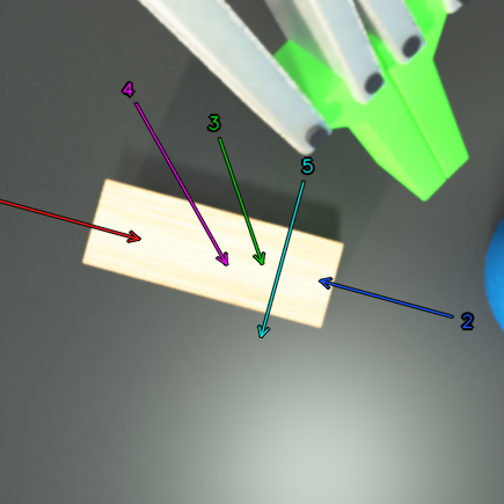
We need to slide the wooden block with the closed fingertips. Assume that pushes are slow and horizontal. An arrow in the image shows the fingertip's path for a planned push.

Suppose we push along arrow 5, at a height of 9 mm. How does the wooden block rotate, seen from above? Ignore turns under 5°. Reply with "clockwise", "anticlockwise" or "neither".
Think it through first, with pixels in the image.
The push goes from (303, 181) to (261, 336).
In the image, it goes mostly down.
The center of mass is at (219, 253).
The push's line passes right of the center of mass.
Pushing down, right of the center of mass, turns it clockwise.
Answer: clockwise
